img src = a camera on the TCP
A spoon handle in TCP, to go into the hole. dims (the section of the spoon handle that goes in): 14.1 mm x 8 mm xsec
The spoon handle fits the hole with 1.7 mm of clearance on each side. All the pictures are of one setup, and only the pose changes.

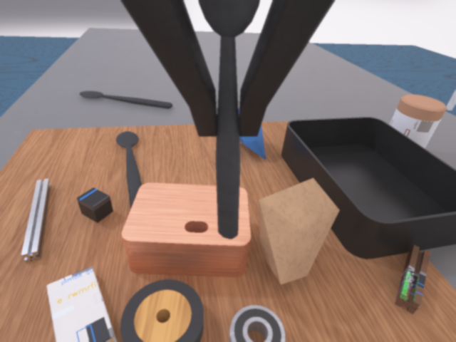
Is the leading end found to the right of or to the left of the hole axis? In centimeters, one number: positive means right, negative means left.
+2.22
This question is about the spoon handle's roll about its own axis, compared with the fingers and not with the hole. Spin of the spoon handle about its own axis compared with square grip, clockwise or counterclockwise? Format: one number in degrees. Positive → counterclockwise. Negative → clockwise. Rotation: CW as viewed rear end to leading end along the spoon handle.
-21
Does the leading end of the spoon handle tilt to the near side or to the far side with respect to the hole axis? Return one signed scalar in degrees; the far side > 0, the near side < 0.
0
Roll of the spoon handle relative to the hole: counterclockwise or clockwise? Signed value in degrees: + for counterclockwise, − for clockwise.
-21
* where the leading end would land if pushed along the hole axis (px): (227, 244)

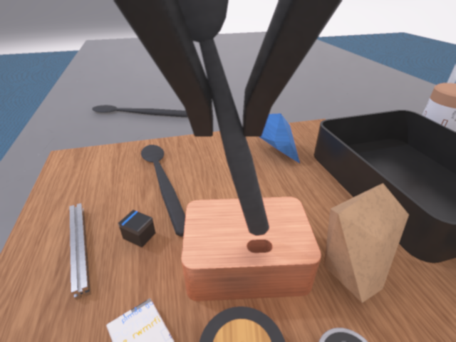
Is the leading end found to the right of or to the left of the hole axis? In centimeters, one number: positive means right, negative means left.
-0.06
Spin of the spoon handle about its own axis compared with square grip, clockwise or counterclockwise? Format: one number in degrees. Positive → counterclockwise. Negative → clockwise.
0
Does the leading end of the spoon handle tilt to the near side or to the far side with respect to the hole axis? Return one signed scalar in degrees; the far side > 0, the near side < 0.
+3
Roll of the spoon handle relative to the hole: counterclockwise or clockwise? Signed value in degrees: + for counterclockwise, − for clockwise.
-3
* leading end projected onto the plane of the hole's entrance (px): (259, 241)

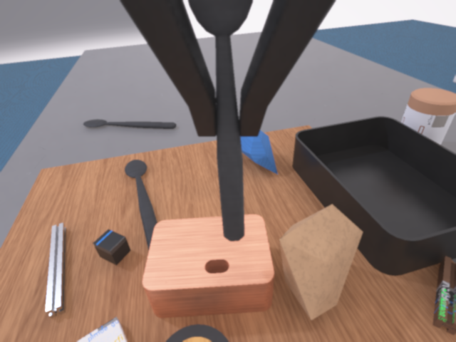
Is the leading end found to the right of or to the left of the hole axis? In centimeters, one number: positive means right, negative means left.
+1.34
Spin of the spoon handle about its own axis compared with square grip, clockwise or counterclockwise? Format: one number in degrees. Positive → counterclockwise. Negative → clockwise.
0
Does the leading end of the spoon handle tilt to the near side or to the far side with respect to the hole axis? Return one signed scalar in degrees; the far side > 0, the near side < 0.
-2
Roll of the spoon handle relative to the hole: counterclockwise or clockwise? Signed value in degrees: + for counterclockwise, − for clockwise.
-2
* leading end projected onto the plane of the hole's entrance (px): (235, 262)

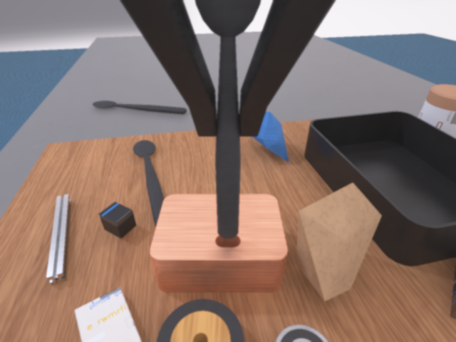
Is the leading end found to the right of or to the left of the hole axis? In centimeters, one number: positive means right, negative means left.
0.00
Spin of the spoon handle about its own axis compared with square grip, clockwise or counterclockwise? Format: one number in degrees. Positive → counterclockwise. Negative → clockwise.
0
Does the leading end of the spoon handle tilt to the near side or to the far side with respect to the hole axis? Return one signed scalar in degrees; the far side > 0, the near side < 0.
0
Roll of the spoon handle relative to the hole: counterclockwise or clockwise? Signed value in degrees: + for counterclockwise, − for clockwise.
0
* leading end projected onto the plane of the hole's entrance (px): (227, 240)
